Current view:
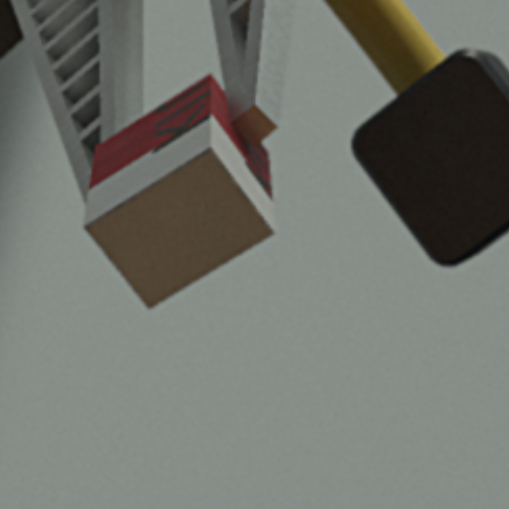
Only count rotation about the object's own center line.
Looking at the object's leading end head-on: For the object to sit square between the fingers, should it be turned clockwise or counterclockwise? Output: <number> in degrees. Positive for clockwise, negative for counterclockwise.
-7.4
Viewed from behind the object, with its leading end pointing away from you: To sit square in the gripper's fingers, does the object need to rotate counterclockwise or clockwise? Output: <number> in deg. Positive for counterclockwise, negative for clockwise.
-7.4
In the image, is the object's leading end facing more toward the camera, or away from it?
Toward
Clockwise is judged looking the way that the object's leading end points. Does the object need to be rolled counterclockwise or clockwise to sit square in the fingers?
Clockwise
